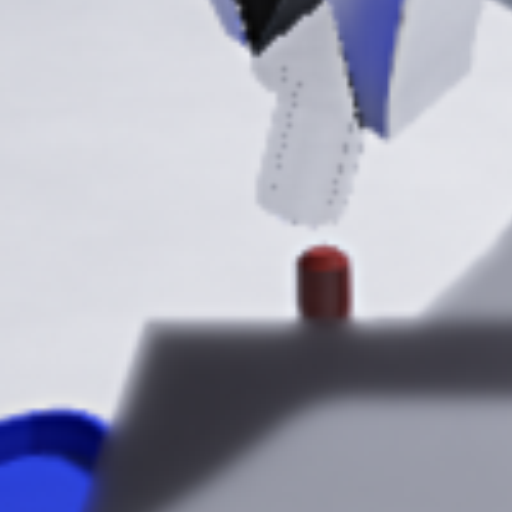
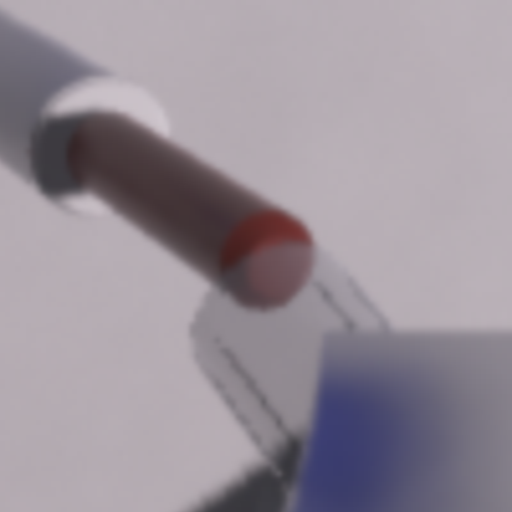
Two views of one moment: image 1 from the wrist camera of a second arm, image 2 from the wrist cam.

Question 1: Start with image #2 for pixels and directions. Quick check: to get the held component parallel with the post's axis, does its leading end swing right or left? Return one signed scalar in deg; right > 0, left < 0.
4
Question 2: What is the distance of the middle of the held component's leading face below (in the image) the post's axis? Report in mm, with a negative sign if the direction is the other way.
0.7
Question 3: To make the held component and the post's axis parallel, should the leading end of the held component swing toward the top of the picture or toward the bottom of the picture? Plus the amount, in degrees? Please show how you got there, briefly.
Leading end at (269, 314)
10 mm back along its center line: (339, 404)
If it were straight, that would be at (332, 360)
The difference has a component of 48.5 px toward the bottom of the picture
At about 15.1 px/mm, that's 48.5 / 15.1 = 3.2 mm
Its tail end leans asin(3.2 / 10) = 19° that way, so its leading end points toward the top of the picture
Answer: 19° down
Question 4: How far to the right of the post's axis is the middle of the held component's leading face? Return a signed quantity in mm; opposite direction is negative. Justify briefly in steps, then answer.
Leading end at (269, 314), post at (276, 266)
Gap along the axis ≈ 7.4 mm
Pushed straight on, it lands at (227, 283)
Its miss has a component of 49.1 px left
Scale that way ≈ 13.61 px/mm
Offset = 49.1 / 13.61 = 3.6 mm
Answer: -3.6
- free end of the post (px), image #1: (322, 249)
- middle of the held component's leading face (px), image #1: (300, 202)
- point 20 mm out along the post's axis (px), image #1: (317, 100)
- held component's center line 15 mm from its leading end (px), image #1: (325, 101)
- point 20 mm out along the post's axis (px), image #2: (403, 352)
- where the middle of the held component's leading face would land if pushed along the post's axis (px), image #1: (302, 257)
